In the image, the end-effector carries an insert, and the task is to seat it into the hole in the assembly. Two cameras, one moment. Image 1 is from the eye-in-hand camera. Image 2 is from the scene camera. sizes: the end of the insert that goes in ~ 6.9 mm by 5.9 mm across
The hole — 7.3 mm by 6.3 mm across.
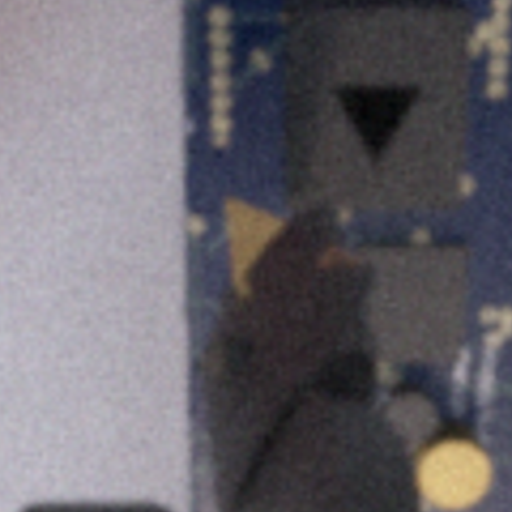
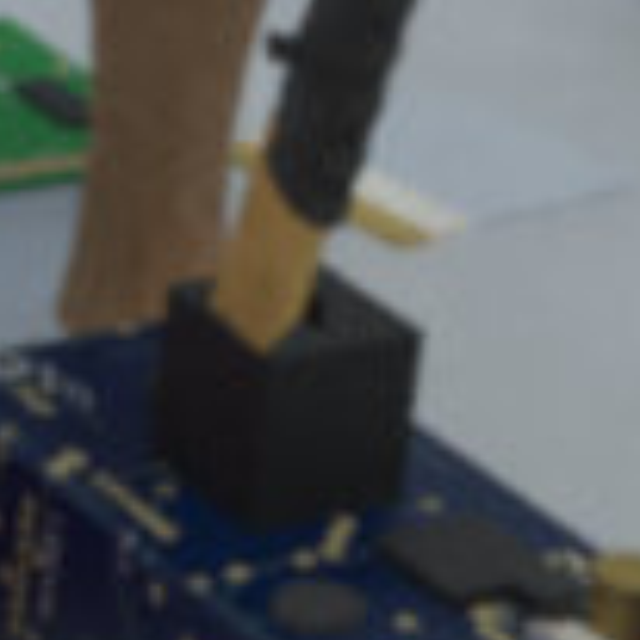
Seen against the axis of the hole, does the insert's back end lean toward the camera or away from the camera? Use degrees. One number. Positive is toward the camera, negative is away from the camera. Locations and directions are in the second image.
5
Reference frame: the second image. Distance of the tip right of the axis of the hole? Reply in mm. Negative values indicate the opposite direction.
-2.6
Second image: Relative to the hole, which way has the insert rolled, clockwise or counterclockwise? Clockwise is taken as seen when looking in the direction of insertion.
Clockwise
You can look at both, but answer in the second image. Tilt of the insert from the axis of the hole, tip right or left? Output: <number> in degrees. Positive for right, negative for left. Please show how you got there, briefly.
Tip at (257, 325)
20 mm back along its center line: (332, 90)
If it were straight, that would be at (287, 71)
The difference has a component of 46.9 px right
At about 14.06 px/mm, that's 46.9 / 14.06 = 3.3 mm
Its back end leans asin(3.3 / 20) = 9° that way, so its tip points left
So: -9
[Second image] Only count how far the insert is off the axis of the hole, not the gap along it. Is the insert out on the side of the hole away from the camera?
No
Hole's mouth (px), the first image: (376, 113)
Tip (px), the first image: (255, 234)
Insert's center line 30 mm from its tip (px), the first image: (295, 439)
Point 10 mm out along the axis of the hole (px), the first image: (386, 139)
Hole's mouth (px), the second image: (295, 308)
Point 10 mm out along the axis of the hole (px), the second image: (310, 187)
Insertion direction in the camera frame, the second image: [-0.15, 0.96, 0.24]
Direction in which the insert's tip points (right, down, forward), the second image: [-0.32, 0.90, 0.30]
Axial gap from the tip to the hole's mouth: 3.6 mm
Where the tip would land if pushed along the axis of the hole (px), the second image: (252, 370)
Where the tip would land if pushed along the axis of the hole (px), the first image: (255, 223)
